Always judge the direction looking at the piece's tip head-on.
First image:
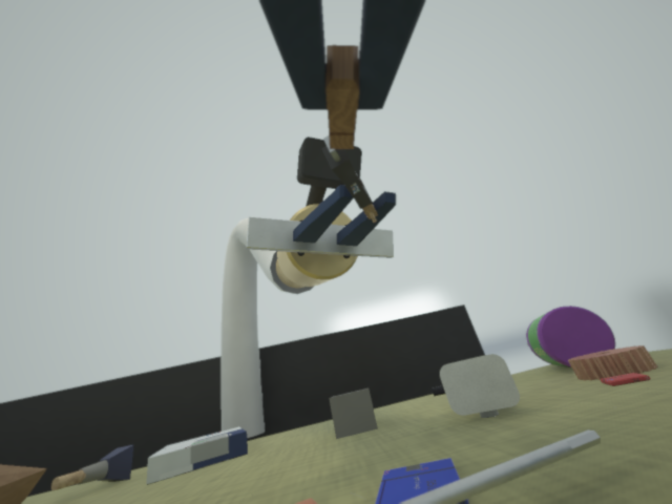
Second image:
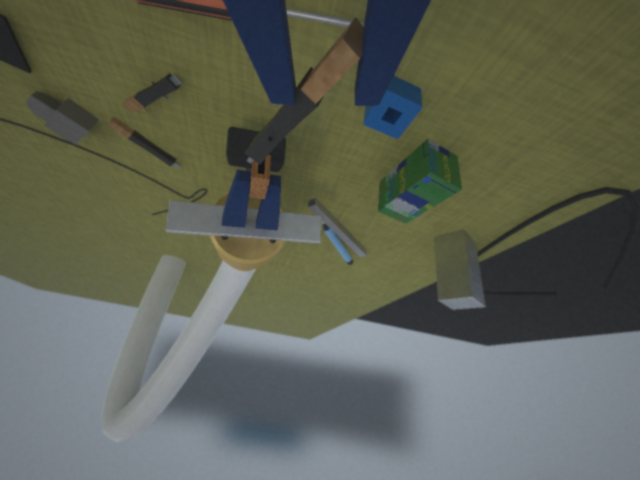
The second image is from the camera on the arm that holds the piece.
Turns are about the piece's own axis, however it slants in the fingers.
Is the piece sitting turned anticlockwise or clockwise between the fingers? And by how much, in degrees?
24° anticlockwise
